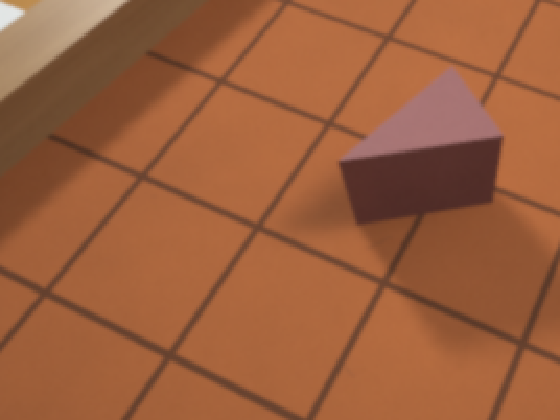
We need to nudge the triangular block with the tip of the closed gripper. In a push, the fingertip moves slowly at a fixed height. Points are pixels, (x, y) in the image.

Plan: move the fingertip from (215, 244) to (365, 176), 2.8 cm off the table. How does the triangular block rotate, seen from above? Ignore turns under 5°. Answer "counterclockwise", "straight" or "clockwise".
straight
